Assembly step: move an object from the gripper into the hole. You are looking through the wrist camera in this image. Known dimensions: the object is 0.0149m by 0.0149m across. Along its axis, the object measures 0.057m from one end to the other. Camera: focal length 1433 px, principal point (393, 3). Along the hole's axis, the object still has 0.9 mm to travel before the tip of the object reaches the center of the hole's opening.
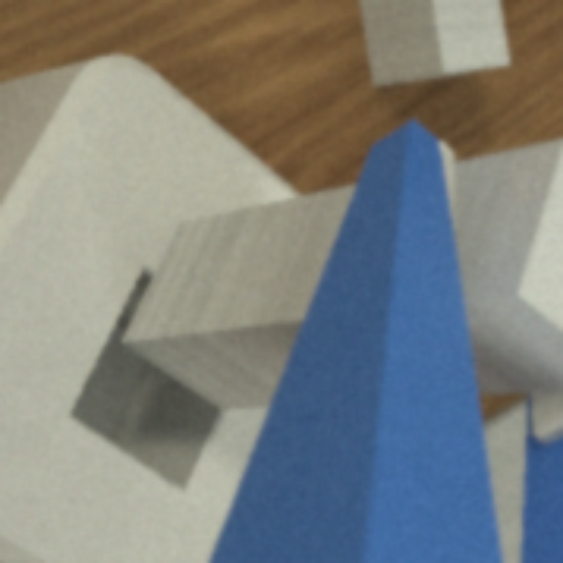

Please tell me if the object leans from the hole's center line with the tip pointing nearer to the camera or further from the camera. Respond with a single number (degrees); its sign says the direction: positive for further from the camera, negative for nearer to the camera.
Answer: +2

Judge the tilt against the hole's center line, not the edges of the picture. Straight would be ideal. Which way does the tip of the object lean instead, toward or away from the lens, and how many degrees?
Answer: Away from the lens, 2°

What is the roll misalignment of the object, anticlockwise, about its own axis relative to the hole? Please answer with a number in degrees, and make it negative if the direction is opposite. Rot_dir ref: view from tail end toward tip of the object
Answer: 0

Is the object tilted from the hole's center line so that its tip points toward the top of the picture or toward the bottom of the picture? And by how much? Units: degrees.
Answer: down, 4°

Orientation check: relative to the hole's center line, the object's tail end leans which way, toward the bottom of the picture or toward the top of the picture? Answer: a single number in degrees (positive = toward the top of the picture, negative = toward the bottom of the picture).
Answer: +4

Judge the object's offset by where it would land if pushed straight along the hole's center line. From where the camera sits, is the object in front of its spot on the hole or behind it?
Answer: behind

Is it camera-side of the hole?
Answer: No.

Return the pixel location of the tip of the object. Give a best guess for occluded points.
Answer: (200, 316)

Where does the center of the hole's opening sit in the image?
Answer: (166, 380)

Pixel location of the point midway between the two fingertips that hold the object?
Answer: (488, 204)

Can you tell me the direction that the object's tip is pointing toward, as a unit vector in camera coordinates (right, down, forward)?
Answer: [-0.68, 0.23, 0.70]

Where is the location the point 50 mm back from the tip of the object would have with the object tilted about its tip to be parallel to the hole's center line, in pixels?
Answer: (551, 306)

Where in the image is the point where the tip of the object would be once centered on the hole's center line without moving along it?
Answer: (171, 380)

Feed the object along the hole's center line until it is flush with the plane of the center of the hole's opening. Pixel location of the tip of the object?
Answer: (195, 316)
